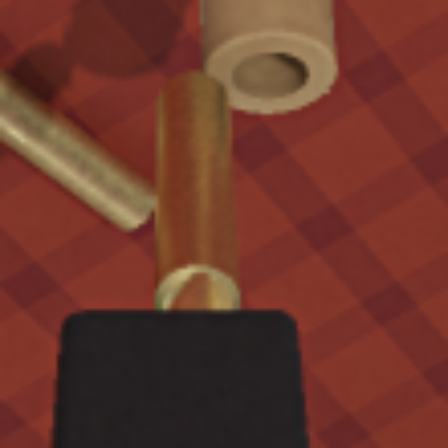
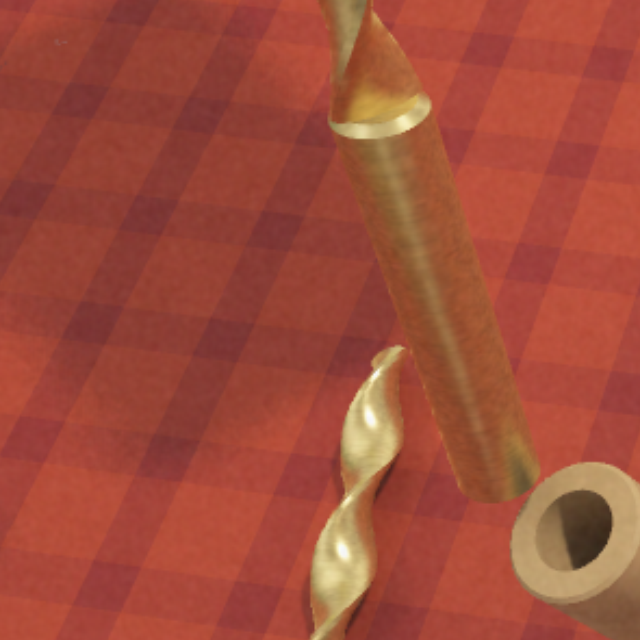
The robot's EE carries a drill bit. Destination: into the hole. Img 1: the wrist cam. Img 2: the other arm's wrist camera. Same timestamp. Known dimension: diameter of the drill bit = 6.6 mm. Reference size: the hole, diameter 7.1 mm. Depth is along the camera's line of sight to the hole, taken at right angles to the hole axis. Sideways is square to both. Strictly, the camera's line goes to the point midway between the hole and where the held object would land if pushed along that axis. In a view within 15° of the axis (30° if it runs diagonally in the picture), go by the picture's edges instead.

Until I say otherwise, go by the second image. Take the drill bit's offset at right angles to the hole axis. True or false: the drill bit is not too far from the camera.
False
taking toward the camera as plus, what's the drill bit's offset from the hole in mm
-7.1 mm
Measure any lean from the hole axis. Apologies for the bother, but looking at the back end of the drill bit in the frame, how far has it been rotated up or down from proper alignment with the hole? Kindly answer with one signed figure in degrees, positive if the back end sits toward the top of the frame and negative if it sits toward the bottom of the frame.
+27°
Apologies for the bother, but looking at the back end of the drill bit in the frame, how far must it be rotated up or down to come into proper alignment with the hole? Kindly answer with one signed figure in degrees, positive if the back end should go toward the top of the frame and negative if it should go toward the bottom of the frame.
-27°
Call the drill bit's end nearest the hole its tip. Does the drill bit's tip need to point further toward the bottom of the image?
No
